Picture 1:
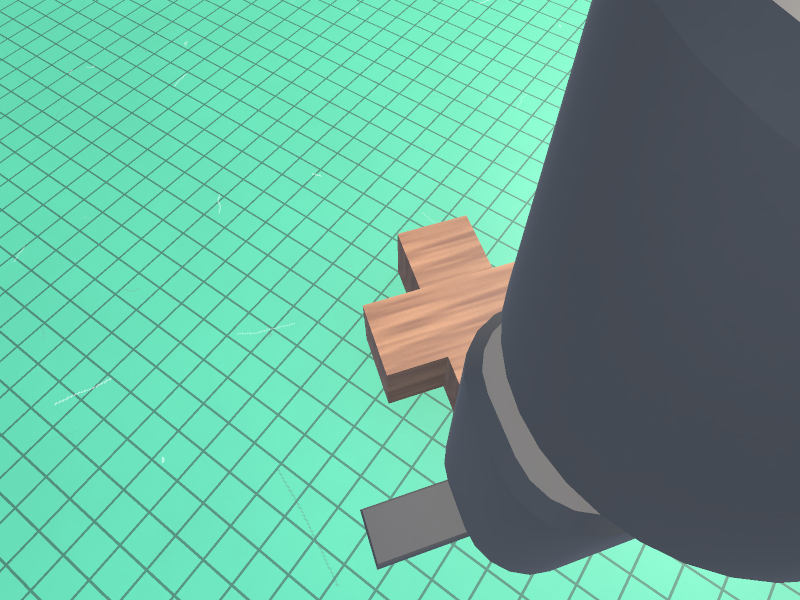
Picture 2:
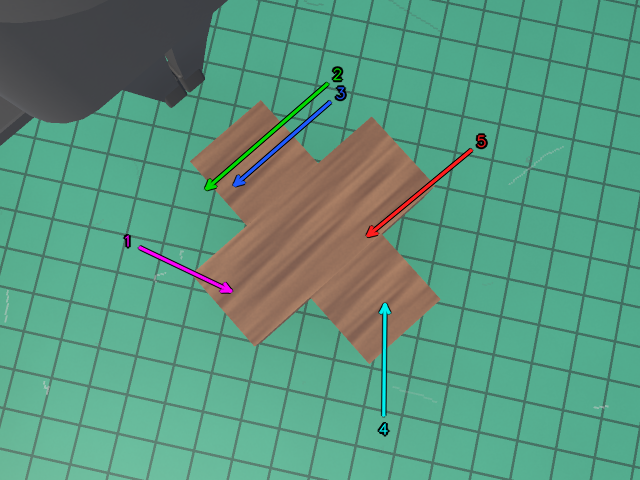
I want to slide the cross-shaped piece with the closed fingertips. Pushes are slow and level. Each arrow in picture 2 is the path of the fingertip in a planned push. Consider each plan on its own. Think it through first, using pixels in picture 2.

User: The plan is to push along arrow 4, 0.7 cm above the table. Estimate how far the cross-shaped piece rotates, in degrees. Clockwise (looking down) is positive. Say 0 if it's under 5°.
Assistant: Center of mass: [314, 234]
Path: [383, 415] to [385, 304]
Looking along the push, its line passes 2.5 cm right of the center of mass.
Pushing on the right turns it counterclockwise.
Answer: -9

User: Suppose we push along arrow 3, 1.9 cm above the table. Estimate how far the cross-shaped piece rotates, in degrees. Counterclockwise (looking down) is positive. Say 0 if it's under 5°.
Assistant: Center of mass: [314, 234]
Path: [329, 102] to [235, 184]
Looking along the push, its line passes 2.9 cm right of the center of mass.
Pushing on the right turns it counterclockwise.
Answer: 35

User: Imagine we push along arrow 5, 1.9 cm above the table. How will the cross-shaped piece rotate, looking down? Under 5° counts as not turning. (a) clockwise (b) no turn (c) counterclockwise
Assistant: Center of mass: [314, 234]
Path: [471, 150] to [368, 235]
Looking along the push, its line passes 1.2 cm left of the center of mass.
Pushing on the left turns it clockwise.
Answer: a
